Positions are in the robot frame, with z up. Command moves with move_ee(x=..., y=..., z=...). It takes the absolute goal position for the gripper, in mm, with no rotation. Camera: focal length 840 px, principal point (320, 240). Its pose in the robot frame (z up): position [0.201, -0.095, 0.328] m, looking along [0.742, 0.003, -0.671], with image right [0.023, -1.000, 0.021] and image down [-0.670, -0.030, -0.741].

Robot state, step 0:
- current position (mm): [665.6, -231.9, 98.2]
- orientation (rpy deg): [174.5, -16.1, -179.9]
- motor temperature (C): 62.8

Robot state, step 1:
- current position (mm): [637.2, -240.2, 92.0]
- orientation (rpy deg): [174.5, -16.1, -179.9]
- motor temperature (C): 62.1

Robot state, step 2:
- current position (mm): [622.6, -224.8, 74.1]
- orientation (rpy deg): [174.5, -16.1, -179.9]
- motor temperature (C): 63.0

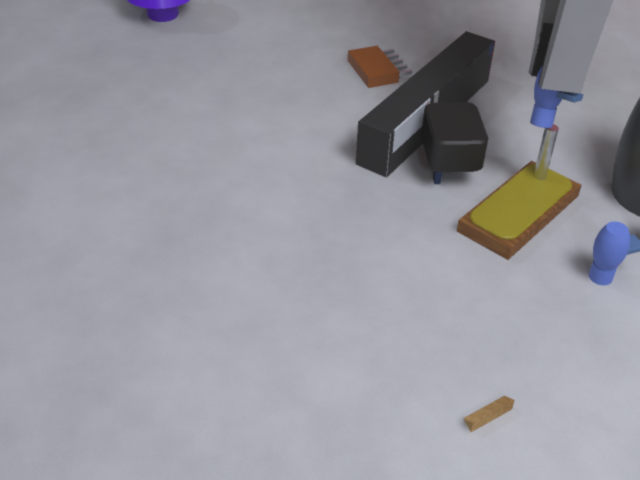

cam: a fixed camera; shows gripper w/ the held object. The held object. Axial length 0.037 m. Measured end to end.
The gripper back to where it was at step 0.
move_ee(x=665.6, y=-231.9, z=98.2)
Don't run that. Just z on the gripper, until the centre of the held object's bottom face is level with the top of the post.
move_ee(x=622.6, y=-224.8, z=72.1)
